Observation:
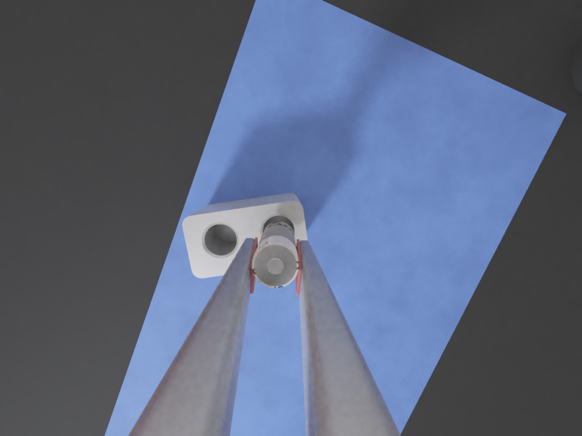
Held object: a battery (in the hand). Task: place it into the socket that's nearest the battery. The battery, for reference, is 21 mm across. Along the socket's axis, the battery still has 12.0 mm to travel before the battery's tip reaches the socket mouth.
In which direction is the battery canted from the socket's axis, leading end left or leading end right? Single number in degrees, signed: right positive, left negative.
1
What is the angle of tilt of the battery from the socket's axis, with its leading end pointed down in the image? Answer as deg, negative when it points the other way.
2
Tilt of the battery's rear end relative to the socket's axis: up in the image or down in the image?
Up
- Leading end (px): (278, 236)
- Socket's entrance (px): (278, 231)
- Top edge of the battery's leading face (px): (278, 221)
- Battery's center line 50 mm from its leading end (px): (276, 254)
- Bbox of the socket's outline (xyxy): [262, 215, 294, 247]
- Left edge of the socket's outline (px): (262, 231)
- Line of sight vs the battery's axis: 11°
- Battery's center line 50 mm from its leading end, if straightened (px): (277, 258)
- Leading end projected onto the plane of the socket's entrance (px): (278, 232)
